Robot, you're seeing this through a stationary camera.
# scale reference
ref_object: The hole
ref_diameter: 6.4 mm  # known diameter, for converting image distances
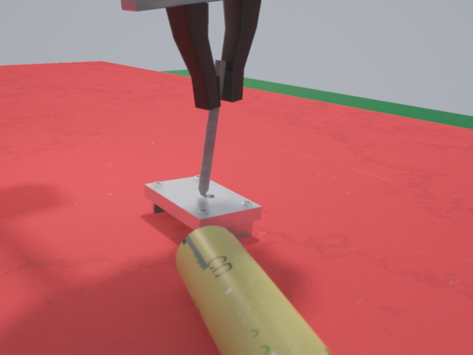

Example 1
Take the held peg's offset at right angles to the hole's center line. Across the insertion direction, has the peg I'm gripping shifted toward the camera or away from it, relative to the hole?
It has shifted toward the camera.

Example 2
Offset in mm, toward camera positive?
3.4 mm

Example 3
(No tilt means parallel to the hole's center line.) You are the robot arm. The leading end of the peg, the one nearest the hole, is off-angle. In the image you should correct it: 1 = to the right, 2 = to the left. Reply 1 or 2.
1

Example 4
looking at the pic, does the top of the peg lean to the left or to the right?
right

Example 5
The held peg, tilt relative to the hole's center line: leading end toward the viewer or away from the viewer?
toward
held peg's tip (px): (202, 195)
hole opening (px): (208, 196)
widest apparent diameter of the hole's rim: 12 px
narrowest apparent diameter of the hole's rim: 4 px
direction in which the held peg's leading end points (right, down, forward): [-0.14, 0.97, 0.20]
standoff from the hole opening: 1.6 mm
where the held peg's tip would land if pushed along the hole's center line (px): (202, 198)
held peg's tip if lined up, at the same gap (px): (209, 193)
